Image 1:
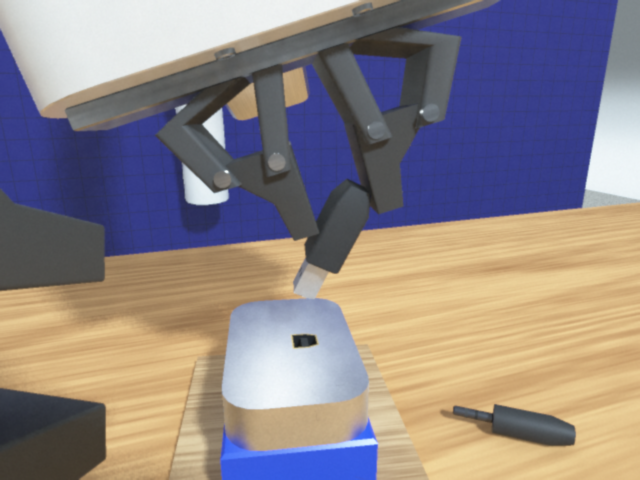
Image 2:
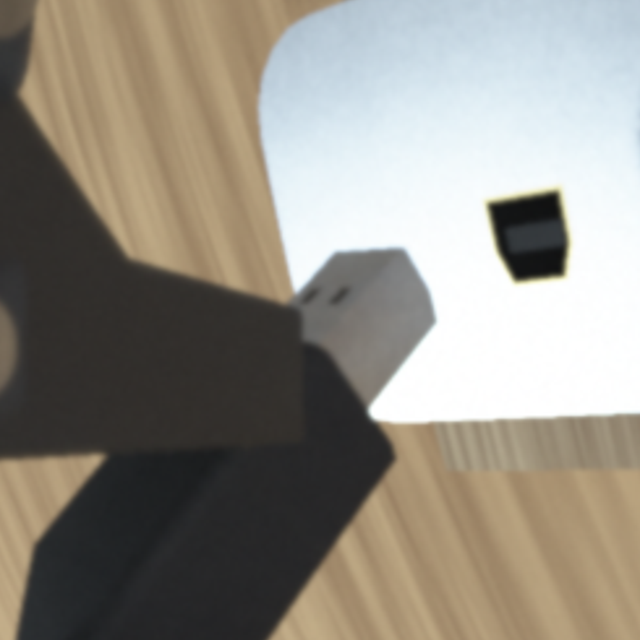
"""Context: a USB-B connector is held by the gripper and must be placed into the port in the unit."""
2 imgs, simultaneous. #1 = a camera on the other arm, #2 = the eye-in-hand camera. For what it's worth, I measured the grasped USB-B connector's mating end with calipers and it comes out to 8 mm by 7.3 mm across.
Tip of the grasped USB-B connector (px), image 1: [303, 291]
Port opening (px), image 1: [304, 340]
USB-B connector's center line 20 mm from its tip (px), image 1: [331, 237]
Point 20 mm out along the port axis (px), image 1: [303, 284]
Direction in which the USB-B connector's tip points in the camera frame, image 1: [-0.44, 0.85, 0.29]
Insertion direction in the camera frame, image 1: [0.00, 0.96, 0.30]
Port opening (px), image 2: [530, 238]
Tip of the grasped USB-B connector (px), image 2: [393, 283]
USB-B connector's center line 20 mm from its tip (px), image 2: [232, 479]
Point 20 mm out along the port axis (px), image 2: [372, 293]
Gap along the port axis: 17.6 mm
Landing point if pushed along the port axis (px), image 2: [530, 236]
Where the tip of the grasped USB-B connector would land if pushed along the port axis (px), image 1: [304, 340]
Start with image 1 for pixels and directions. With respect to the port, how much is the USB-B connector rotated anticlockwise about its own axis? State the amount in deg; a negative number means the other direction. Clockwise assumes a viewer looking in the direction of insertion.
-3
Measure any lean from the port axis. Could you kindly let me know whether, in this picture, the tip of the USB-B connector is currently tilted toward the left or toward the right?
The tip is tilted toward the left.
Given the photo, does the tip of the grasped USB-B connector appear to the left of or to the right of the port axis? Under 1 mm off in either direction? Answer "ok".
ok
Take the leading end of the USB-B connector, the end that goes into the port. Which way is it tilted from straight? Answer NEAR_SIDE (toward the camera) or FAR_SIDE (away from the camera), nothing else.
FAR_SIDE
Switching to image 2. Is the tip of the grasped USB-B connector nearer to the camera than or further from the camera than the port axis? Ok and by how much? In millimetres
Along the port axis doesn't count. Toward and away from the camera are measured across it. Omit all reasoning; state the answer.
0.0 mm
